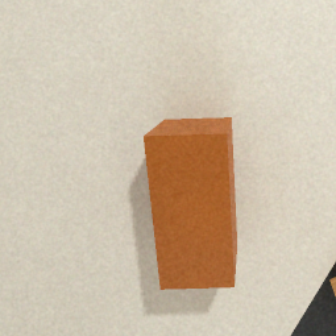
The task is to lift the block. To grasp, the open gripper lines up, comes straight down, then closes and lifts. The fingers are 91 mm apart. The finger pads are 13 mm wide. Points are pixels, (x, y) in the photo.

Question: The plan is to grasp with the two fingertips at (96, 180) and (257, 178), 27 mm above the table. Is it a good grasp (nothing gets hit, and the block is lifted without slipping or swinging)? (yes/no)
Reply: yes
